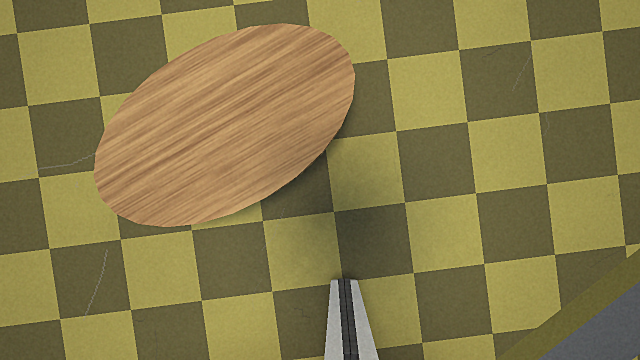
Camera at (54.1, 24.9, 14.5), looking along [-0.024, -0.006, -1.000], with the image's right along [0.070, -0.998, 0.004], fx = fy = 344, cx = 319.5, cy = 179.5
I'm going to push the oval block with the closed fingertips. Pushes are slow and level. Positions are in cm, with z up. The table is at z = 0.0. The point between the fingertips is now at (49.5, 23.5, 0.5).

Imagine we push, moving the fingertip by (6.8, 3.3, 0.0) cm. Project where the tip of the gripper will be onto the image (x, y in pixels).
(274, 114)

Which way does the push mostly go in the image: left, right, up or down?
up

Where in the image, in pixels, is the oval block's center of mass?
(230, 129)

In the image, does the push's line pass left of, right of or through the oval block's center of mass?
Right of it

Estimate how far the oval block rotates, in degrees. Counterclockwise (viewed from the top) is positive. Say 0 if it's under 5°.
27
